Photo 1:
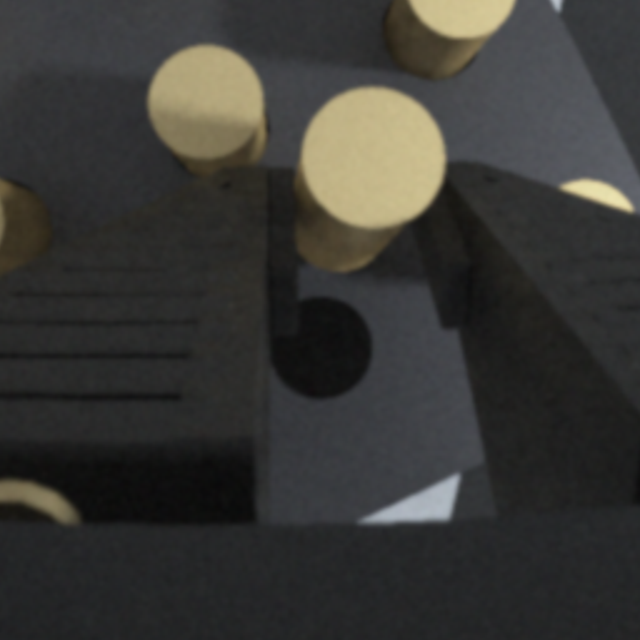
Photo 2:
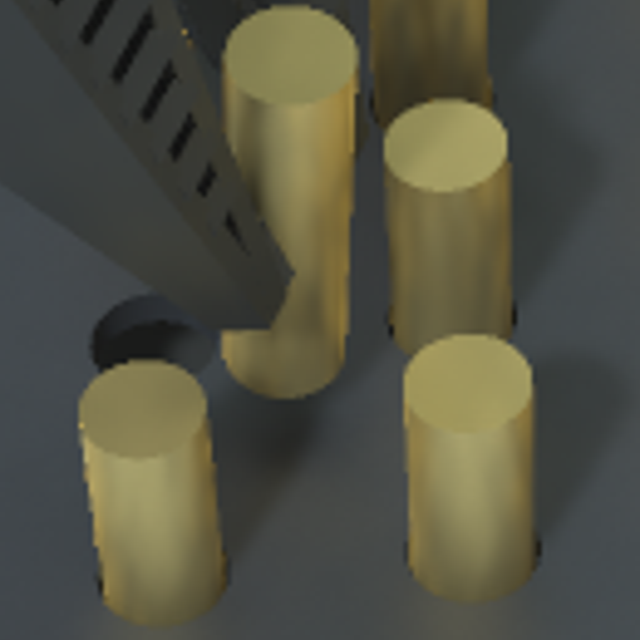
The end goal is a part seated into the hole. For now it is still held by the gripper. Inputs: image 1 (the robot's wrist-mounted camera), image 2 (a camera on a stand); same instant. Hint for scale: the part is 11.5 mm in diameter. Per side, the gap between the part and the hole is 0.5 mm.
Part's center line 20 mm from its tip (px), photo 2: (287, 211)
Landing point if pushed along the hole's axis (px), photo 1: (335, 223)
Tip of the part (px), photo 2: (284, 350)
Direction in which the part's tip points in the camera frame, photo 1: [-0.01, 0.22, 0.98]
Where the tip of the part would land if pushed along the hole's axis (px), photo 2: (288, 393)
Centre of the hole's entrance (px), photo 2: (153, 341)
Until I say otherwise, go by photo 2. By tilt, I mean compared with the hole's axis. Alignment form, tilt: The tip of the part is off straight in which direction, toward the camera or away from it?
The tip is off straight by 3° away from the camera.
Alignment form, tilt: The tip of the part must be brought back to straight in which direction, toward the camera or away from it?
The tip must be brought back 3° toward the camera.
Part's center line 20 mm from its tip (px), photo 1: (352, 195)
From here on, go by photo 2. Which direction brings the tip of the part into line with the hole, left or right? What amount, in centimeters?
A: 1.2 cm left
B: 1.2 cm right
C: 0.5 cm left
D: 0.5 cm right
A
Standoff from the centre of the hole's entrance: 0.6 cm
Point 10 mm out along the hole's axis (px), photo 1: (323, 353)
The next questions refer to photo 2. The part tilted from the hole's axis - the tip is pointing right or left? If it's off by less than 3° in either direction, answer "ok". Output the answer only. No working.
Left
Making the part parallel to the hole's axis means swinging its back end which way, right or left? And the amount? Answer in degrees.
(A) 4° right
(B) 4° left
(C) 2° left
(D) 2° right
B
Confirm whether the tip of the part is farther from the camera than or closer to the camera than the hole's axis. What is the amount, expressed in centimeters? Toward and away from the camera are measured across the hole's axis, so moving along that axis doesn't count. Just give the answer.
0.8 cm closer
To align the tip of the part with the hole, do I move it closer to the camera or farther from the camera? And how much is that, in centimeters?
0.8 cm farther
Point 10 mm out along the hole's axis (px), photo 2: (145, 271)
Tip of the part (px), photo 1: (338, 221)
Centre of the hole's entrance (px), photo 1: (320, 348)
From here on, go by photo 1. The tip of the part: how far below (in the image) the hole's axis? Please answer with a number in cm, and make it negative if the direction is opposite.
-1.5
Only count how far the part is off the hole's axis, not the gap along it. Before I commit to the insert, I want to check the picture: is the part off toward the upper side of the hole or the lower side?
It's off toward the upper side in the picture.
